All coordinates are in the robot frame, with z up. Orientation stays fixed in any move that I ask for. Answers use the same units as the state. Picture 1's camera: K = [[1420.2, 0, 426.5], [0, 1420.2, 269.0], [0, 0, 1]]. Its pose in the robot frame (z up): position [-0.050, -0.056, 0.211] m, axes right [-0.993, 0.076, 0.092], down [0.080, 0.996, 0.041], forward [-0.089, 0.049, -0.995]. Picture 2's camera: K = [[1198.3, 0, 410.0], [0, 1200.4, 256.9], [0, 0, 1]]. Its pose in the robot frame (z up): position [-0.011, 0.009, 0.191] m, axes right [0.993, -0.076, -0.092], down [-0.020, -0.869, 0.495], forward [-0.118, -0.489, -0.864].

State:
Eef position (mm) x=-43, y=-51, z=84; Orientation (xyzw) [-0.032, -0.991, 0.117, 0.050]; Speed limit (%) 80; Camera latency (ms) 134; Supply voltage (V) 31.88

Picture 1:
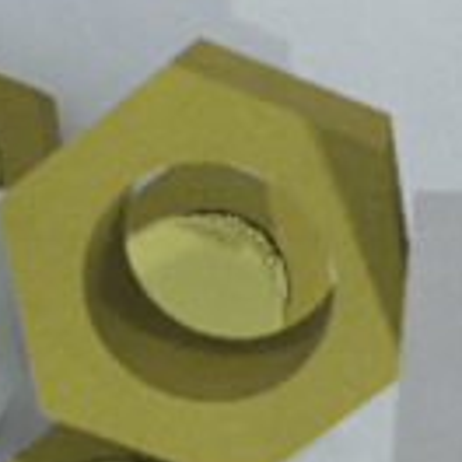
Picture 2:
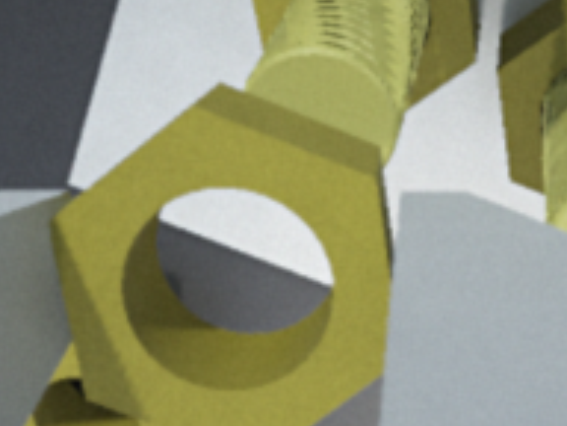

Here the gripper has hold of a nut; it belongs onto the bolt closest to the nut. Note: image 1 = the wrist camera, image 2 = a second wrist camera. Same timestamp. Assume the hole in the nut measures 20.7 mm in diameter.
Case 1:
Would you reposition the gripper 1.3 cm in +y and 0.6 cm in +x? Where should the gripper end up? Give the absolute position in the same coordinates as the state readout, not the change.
x=-37, y=-38, z=84

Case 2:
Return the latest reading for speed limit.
80%
